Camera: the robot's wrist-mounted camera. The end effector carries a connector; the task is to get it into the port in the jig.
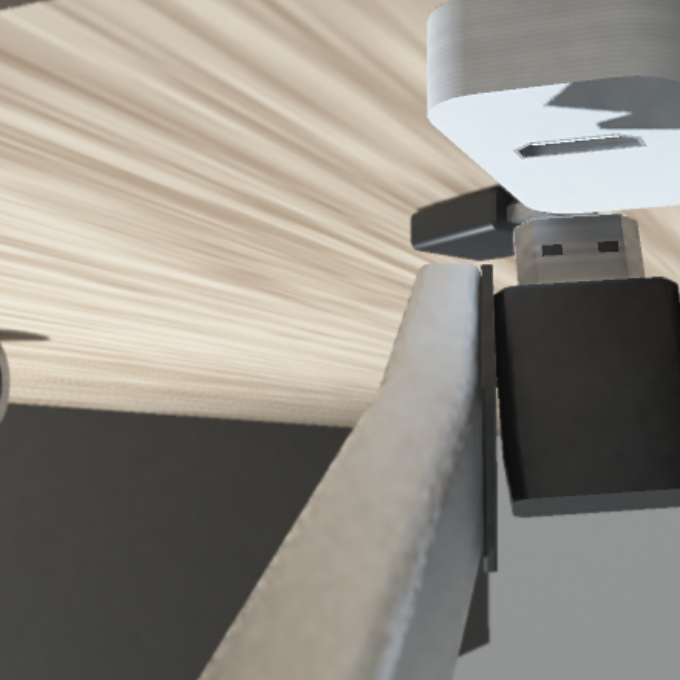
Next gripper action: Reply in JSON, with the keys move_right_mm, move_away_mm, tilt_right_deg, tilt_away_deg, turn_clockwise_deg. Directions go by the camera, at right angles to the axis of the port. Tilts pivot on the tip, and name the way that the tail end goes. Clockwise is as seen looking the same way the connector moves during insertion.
{"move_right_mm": 0.5, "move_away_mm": 3.3, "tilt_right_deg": -5, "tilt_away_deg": 16, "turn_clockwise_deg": -18}
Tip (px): (575, 224)
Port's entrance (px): (577, 145)
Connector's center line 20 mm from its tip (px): (594, 390)
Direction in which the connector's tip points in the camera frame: [-0.07, -0.90, 0.42]
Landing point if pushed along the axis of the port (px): (572, 136)
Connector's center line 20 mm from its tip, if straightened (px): (579, 401)
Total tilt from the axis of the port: 17 deg
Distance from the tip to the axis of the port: 0.3 cm
